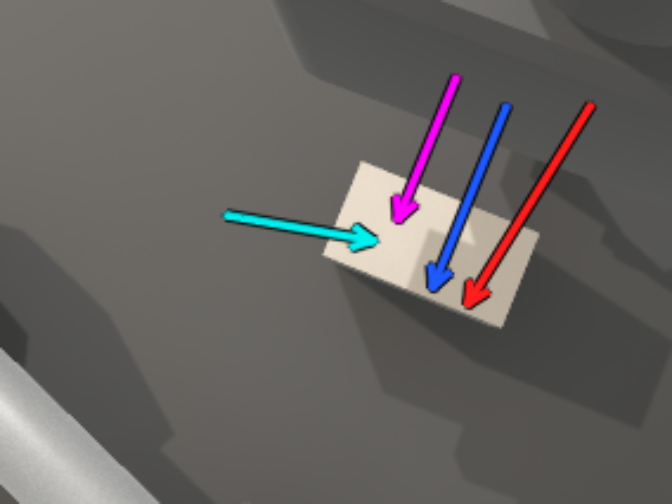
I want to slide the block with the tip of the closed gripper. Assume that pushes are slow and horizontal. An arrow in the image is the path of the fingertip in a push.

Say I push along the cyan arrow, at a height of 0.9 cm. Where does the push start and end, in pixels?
From [227, 215] to [373, 240]

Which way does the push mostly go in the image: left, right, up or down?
right

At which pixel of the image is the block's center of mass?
[429, 248]

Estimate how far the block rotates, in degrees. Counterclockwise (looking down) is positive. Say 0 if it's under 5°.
0
